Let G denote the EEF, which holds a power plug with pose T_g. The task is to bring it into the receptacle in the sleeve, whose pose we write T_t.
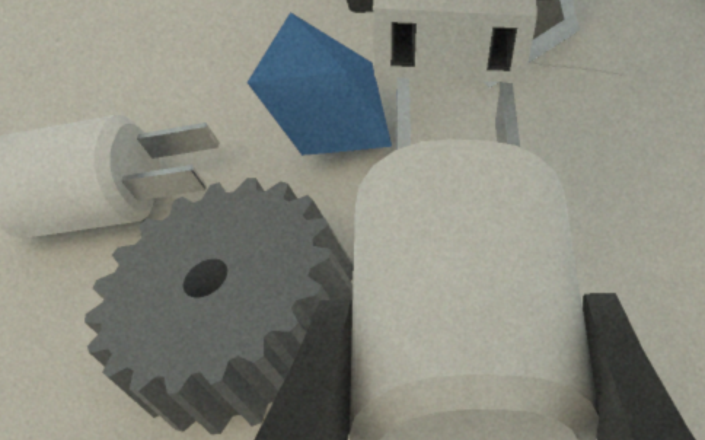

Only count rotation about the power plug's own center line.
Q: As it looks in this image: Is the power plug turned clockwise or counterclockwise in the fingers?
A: clockwise
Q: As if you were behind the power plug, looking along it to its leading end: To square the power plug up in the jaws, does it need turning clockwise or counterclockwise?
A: counterclockwise
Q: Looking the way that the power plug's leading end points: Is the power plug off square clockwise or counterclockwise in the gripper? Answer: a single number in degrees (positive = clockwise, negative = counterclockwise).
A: 6
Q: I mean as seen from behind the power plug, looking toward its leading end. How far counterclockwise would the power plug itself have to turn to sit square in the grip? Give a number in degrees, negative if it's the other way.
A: 6
